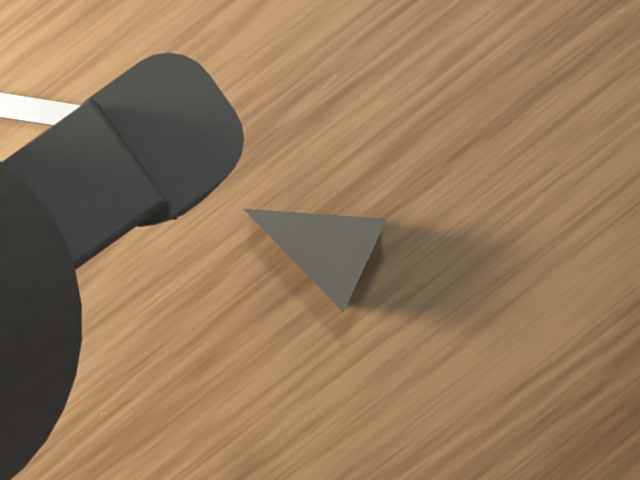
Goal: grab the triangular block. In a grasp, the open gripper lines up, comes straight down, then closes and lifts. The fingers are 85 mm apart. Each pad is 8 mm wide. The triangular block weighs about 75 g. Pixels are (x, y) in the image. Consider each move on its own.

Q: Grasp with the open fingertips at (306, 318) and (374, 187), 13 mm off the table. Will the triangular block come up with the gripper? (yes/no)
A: yes

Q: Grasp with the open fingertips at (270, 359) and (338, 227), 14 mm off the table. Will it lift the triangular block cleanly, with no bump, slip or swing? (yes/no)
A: no

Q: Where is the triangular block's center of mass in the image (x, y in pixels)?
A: (324, 246)

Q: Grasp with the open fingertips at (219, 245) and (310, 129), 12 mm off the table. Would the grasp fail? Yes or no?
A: No

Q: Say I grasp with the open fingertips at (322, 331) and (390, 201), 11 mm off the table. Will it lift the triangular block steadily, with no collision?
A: Yes

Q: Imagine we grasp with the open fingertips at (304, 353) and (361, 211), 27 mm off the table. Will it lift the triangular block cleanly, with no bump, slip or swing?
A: Yes

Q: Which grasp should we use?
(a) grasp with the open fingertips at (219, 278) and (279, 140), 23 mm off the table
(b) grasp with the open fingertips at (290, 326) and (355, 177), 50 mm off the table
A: (a)

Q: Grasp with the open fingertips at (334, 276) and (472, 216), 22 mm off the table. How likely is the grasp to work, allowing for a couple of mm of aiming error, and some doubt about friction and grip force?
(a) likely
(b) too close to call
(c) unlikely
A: c

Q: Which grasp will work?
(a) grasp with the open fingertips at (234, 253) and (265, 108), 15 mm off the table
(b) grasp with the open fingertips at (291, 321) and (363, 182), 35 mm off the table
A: (b)
